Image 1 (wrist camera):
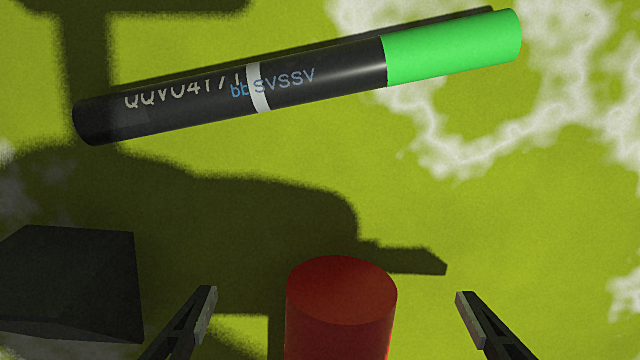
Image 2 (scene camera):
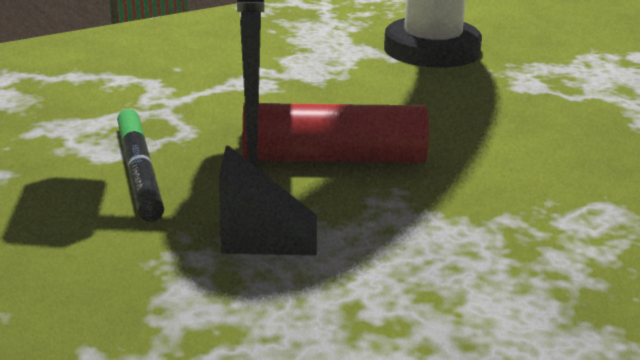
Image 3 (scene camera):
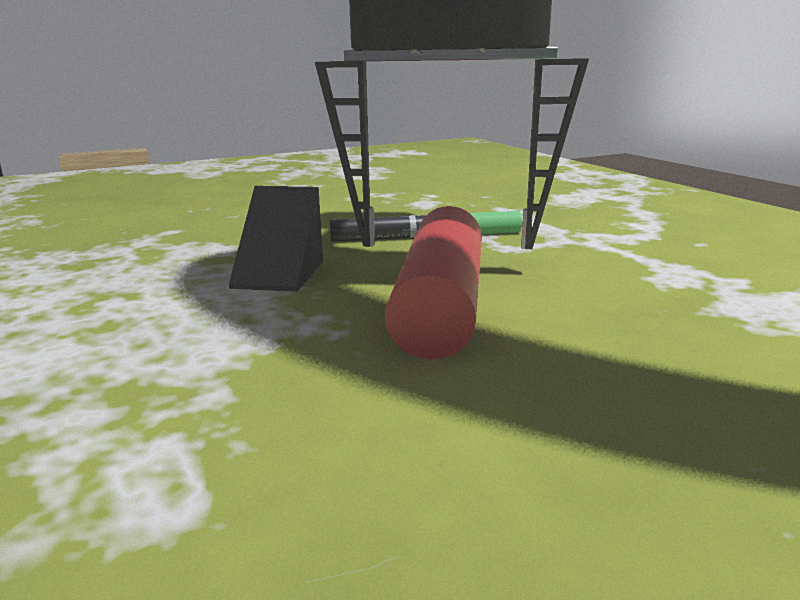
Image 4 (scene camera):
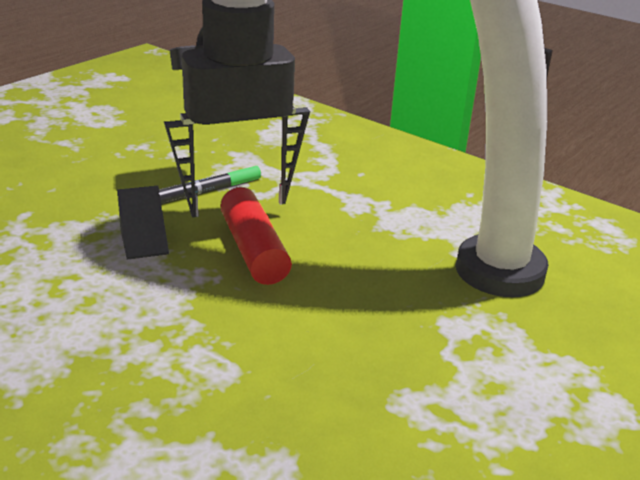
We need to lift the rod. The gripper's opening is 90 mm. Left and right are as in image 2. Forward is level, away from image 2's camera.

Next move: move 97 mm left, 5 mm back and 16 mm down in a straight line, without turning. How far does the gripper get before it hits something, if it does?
About 61 mm
